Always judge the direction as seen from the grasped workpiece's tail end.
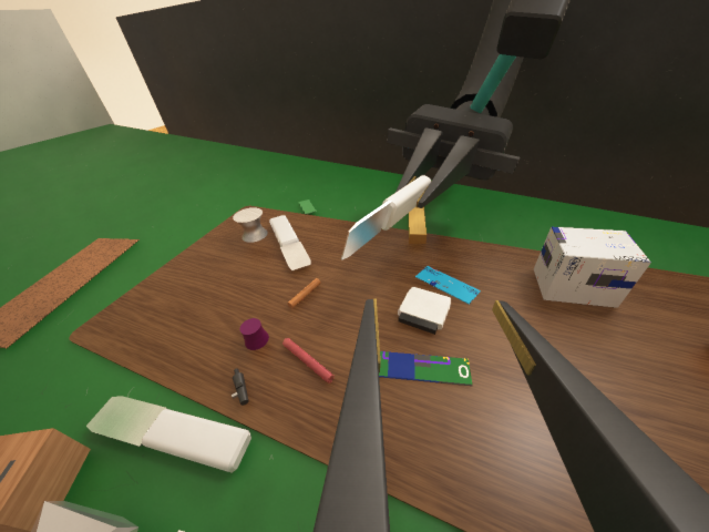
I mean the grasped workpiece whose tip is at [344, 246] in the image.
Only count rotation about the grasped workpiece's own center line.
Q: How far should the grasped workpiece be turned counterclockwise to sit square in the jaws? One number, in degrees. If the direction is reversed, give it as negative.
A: -9
